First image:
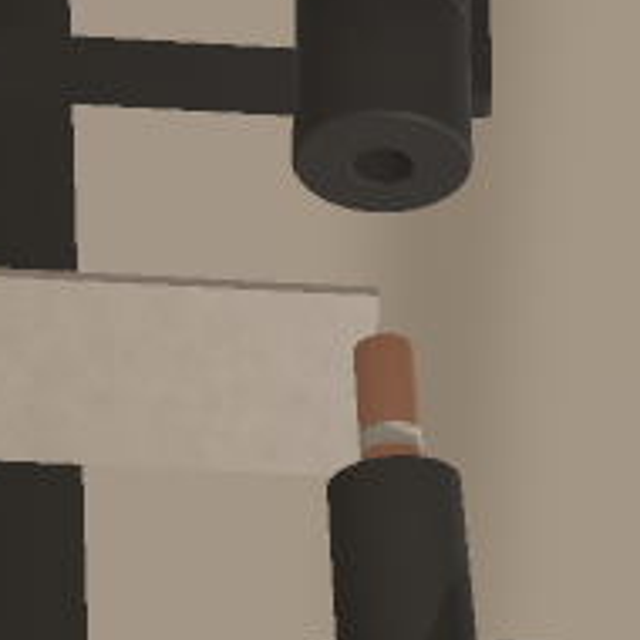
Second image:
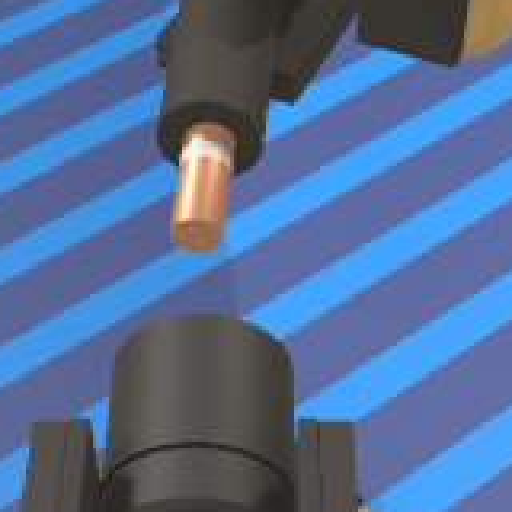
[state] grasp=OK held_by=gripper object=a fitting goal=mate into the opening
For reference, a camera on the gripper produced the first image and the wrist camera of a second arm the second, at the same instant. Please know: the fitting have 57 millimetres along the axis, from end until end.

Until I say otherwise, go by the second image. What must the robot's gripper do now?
Swing the fitting's rear end 4° left and 5° away from the camera, pivoting on its tip. Shift the fitting 1.6 mm right. Then guide it straight in.
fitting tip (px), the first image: (383, 348)
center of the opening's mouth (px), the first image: (382, 167)
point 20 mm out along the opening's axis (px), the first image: (382, 335)
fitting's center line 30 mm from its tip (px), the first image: (404, 618)
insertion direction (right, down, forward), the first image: [-0.01, -0.95, 0.31]
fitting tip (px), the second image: (195, 236)
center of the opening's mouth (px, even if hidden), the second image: (203, 371)
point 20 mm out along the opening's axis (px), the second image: (209, 241)
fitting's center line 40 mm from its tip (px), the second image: (228, 14)
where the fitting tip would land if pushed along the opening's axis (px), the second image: (189, 371)
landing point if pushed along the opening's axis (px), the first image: (383, 175)
